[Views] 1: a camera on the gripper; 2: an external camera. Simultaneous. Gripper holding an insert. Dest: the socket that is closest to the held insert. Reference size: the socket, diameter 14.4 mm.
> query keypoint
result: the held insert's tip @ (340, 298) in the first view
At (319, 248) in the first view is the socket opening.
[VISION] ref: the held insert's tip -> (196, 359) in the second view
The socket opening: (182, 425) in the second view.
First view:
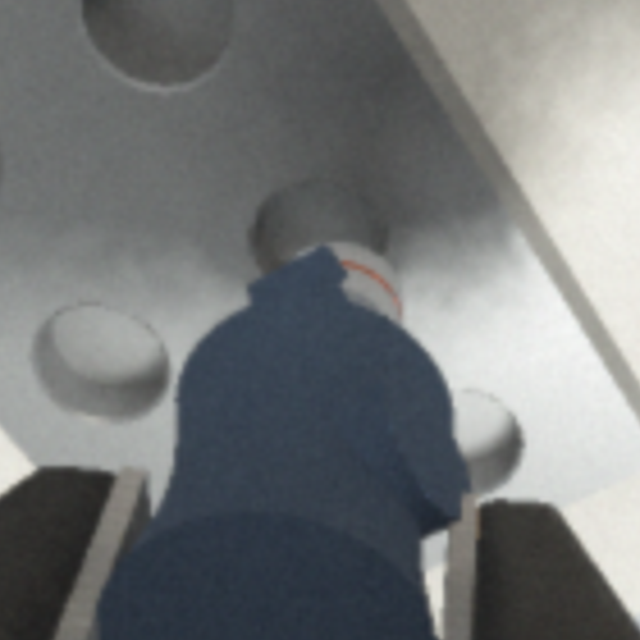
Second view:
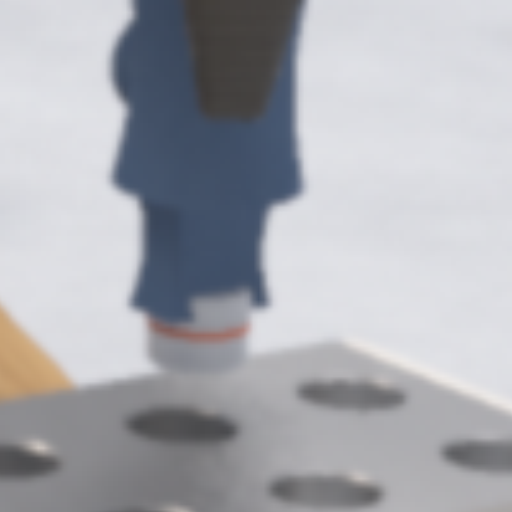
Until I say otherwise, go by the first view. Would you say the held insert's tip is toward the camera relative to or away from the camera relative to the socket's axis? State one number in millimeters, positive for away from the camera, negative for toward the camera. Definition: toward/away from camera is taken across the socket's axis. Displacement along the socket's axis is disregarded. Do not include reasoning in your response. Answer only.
0.9
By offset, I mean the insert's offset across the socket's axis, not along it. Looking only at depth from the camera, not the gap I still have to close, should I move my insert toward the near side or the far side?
Toward the near side.
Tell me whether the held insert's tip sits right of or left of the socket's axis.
Right
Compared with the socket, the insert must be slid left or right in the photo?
Left
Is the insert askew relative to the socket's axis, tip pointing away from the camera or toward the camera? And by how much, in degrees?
0°
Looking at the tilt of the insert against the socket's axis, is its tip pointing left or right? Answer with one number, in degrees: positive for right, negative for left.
0
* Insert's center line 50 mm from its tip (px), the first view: (277, 604)
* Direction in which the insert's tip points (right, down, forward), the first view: [-0.02, -0.55, 0.84]
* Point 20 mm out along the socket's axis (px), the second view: (191, 277)
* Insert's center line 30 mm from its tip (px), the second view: (209, 135)
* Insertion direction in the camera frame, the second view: [-0.02, 0.94, 0.34]
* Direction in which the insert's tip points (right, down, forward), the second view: [-0.02, 0.94, 0.34]
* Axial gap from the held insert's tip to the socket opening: 8.0 mm
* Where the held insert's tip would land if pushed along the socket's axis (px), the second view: (192, 418)
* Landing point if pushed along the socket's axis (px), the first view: (348, 264)
